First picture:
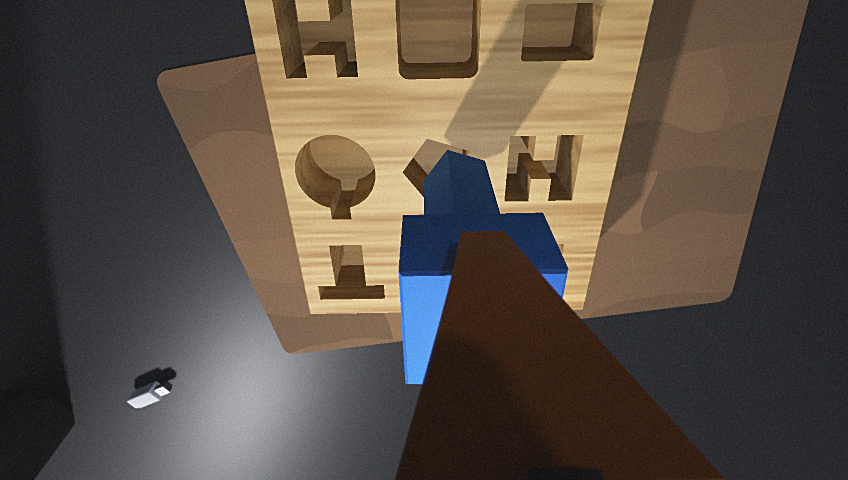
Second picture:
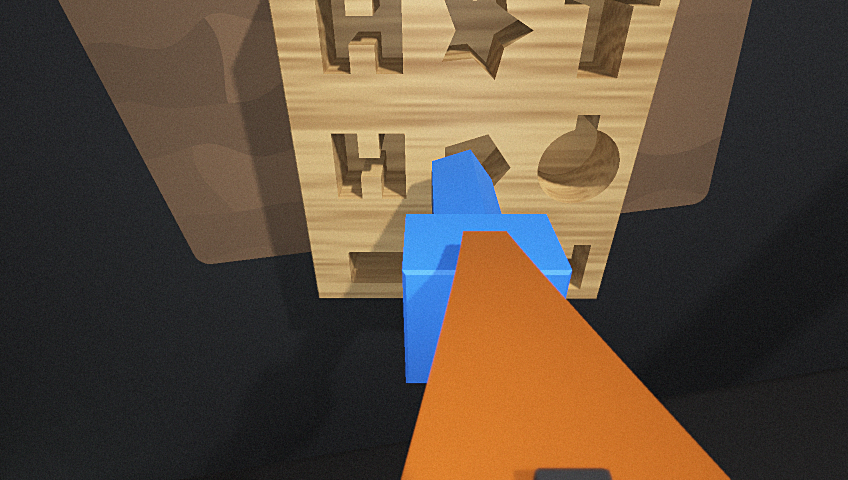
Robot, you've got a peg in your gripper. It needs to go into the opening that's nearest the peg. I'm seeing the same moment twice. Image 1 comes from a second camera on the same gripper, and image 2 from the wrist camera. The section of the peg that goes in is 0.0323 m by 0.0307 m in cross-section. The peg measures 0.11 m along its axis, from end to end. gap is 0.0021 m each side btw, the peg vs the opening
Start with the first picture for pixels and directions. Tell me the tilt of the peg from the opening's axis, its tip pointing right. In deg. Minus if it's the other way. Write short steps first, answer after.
Tip at [457, 179]
50 mm back along its center line: [464, 230]
If it were straight, that would be at [464, 230]
The difference has a component of 0.3 px left
At about 2.4 px/mm, that's 0.3 / 2.4 = 0.1 mm
Its rear end leans asin(0.1 / 50) = 0° that way
Final answer: 0
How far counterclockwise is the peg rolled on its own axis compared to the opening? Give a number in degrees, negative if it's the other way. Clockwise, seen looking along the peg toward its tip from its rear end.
0
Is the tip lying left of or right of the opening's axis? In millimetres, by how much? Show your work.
Tip at [457, 179], opening at [438, 171]
Gap along the axis ≈ 12.1 mm
Pushed straight in, it lands at [455, 169]
Its miss has a component of 17.2 px right
Scale that way ≈ 1.87 px/mm
Offset = 17.2 / 1.87 = 9.2 mm
Final answer: Right, 9.2 mm
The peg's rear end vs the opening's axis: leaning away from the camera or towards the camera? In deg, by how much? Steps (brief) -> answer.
Tip at [457, 179]
50 mm back along its center line: [464, 230]
If it were straight, that would be at [464, 230]
The difference has a component of 0.7 px away from the camera
At about 2.03 px/mm, that's 0.7 / 2.03 = 0.3 mm
Its rear end leans asin(0.3 / 50) = 0° that way
Final answer: 0 degrees
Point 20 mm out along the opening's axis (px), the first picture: [439, 188]
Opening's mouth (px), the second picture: [474, 167]
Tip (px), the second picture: [458, 179]
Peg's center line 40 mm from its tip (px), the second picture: [464, 218]
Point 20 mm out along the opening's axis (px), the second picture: [477, 184]
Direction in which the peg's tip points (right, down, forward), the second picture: [0.00, -0.55, 0.84]
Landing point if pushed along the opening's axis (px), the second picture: [457, 169]
